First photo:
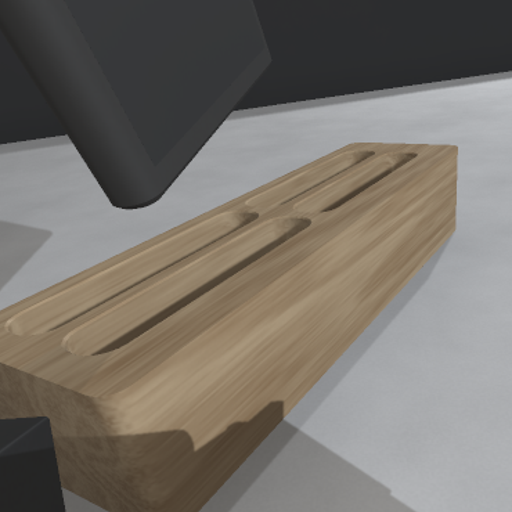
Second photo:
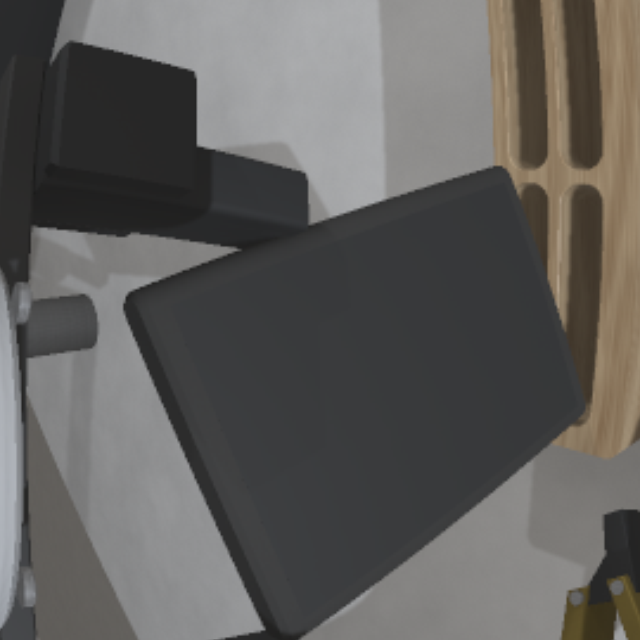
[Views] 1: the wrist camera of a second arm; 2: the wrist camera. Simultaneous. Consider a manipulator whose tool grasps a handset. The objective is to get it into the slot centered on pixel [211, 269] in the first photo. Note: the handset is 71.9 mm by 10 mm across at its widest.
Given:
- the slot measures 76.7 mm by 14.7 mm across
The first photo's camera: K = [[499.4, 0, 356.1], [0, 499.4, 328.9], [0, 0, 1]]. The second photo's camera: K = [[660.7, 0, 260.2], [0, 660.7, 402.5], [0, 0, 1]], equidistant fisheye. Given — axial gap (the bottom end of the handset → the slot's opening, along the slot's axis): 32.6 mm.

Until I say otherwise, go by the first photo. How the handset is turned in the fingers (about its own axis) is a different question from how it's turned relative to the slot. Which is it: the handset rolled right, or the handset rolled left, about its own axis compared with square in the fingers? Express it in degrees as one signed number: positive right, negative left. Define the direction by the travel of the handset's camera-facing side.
-1
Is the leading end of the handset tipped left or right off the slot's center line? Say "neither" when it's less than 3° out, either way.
right
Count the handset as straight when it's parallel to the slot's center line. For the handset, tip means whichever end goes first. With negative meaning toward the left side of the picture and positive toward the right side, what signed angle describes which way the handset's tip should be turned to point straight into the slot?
-12°
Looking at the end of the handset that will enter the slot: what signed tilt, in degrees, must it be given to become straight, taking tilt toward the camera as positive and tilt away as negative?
8°
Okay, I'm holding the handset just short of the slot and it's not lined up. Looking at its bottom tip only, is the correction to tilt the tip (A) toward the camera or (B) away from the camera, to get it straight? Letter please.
A
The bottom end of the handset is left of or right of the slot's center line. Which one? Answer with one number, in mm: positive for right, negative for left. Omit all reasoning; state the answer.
7
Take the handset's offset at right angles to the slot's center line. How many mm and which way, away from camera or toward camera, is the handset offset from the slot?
2 mm away from the camera.
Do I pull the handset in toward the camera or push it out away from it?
Pull it in toward the camera, 2 mm.
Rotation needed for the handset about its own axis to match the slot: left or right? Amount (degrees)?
16° left
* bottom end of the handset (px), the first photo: (210, 122)
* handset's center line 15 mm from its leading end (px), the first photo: (178, 47)
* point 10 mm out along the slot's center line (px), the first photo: (201, 230)
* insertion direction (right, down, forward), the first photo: [0.08, 0.85, 0.53]
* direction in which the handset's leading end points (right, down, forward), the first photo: [0.23, 0.70, 0.67]
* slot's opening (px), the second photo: (577, 307)
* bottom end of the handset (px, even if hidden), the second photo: (540, 293)
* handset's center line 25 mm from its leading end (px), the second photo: (487, 324)
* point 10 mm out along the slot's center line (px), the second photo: (563, 309)
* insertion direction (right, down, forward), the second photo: [0.80, -0.19, 0.57]
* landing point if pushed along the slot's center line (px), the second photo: (589, 287)
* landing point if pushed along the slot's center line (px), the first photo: (240, 260)
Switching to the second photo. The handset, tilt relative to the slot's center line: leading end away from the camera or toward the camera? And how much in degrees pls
6° toward
